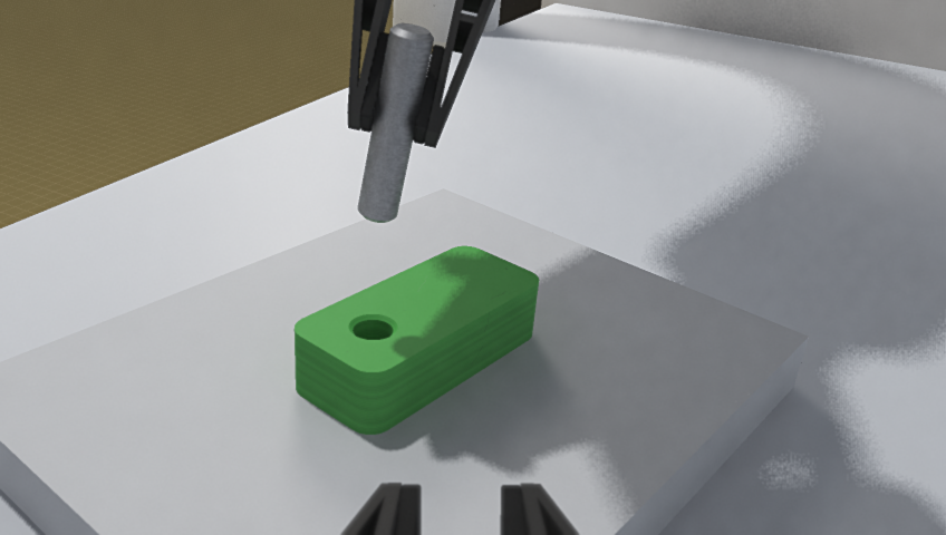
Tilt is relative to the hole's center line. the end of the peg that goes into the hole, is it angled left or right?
left
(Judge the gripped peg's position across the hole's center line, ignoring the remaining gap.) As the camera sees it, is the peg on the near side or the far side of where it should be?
the far side
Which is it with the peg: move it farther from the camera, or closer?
Move it closer to the camera, 1 mm.
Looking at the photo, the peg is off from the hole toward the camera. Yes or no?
No
